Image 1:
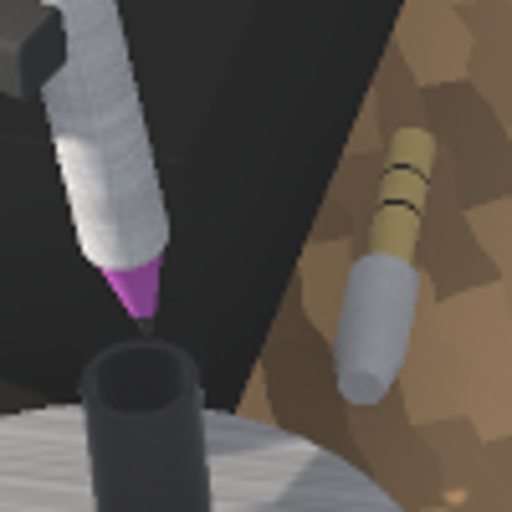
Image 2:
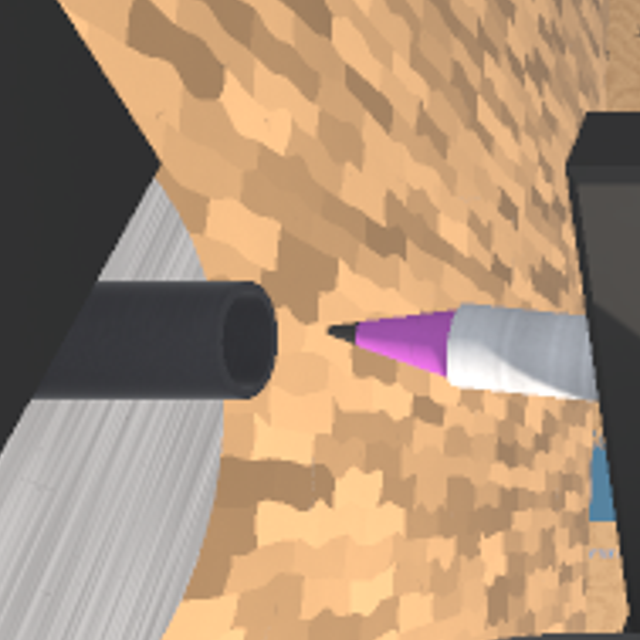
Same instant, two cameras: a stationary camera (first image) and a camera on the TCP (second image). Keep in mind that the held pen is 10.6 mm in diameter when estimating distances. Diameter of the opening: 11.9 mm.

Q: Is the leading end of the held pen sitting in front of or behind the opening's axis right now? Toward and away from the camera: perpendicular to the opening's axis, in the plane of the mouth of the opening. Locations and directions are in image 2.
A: Behind
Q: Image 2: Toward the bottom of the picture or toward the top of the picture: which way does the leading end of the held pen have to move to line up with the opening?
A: Down
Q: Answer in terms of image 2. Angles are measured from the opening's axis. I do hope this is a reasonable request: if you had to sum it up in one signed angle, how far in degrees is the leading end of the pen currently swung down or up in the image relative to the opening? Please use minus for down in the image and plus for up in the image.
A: +6°
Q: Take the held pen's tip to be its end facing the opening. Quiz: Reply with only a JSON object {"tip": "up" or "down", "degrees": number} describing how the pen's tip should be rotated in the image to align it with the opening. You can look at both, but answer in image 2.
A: {"tip": "down", "degrees": 6}
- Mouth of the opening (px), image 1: (139, 379)
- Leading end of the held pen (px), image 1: (148, 332)
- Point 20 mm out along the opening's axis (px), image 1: (126, 257)
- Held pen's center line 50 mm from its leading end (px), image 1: (75, 34)
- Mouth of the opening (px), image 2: (248, 339)
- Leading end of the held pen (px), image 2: (327, 330)
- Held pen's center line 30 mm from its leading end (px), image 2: (566, 355)
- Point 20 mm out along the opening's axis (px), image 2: (409, 339)
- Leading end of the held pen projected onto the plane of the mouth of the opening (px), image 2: (256, 330)
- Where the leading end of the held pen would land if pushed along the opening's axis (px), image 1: (154, 386)
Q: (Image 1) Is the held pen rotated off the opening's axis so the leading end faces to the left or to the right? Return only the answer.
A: Right
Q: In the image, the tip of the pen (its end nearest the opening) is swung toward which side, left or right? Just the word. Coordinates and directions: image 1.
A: right
